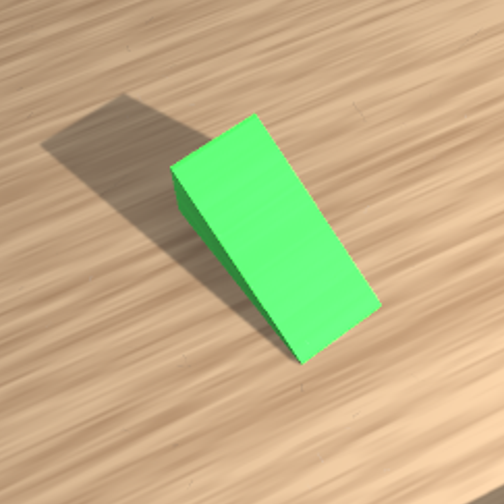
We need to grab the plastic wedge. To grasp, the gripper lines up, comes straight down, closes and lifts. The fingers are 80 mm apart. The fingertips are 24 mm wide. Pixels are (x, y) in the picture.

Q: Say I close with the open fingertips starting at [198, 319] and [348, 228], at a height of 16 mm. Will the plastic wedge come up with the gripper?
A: Yes.
